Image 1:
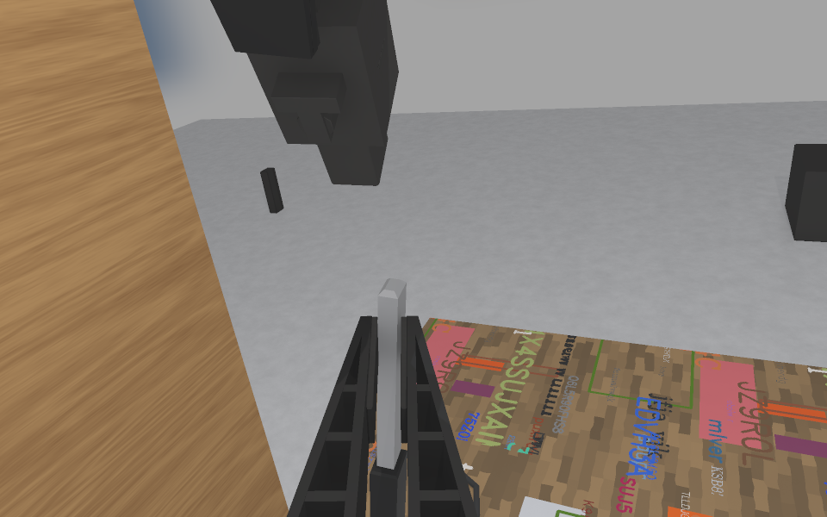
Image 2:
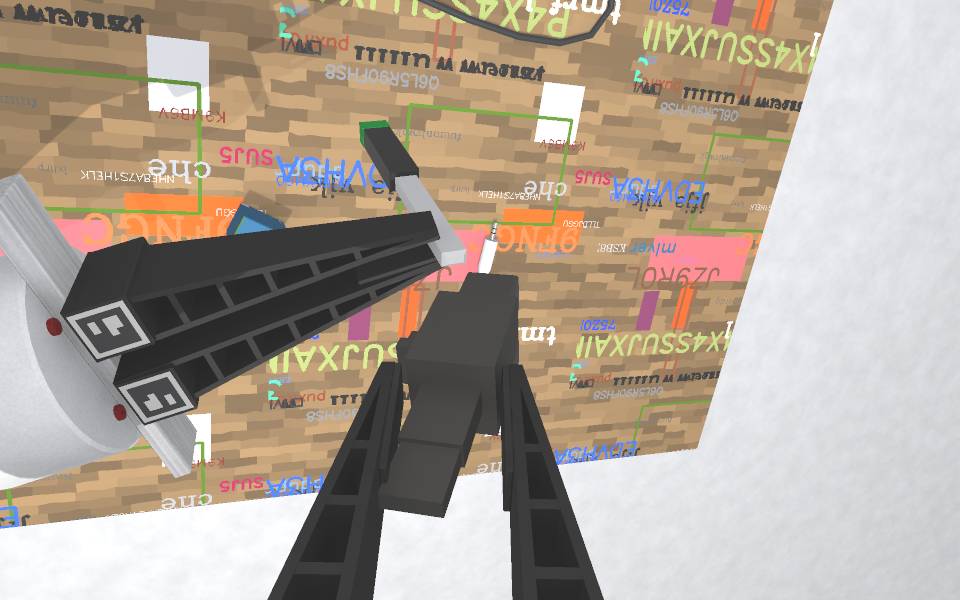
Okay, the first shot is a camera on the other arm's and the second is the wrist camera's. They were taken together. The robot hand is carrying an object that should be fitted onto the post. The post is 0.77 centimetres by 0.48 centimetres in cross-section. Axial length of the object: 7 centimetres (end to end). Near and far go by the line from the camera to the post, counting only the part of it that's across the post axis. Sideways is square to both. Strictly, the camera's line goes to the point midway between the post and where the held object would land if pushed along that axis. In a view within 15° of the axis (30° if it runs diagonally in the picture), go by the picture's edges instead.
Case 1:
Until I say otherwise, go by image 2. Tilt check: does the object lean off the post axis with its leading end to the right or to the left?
right

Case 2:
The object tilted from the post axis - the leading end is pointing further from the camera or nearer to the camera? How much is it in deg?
18° further

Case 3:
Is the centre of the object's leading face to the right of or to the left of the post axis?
right

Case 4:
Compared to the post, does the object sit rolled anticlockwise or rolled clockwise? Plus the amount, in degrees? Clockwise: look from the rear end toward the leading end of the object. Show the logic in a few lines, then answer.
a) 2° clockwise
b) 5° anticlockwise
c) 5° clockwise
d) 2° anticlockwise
Across its leading end, its midline runs from [468, 288] to [519, 292]
Matched to the post, that would run from [468, 286] to [519, 294]
So it's rolled about 5° anticlockwise
Final answer: b

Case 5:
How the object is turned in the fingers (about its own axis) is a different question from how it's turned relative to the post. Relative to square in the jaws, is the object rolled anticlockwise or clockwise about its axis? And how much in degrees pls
4° anticlockwise

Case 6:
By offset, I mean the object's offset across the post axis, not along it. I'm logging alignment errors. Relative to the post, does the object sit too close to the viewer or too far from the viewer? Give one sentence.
It sits too close to the viewer.

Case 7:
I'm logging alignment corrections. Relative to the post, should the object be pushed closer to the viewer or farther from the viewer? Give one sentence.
It should be pushed farther from the viewer.
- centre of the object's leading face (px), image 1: [360, 160]
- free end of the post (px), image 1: [392, 284]
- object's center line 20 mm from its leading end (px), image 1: [339, 91]
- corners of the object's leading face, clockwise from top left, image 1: [342, 136], [388, 137], [379, 187], [331, 185]
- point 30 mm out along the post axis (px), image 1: [394, 160]
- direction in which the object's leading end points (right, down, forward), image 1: [0.12, 0.49, 0.86]
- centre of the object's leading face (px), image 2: [493, 290]
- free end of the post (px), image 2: [455, 260]
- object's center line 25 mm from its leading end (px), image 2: [471, 348]
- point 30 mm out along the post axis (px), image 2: [491, 317]
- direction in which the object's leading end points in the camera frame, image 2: [0.22, -0.53, 0.82]
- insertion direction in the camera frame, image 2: [-0.34, -0.54, 0.77]
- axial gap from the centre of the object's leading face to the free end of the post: 28.8 mm
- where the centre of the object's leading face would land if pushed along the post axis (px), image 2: [457, 237]
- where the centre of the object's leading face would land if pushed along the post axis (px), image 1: [361, 278]

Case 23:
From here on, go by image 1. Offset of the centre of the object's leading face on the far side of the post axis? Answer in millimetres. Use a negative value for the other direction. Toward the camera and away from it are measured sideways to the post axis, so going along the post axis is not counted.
2.7

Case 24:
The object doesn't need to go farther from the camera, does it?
No, it doesn't.

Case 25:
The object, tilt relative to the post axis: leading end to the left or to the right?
right

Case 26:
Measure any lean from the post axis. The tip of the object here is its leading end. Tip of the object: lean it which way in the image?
Left
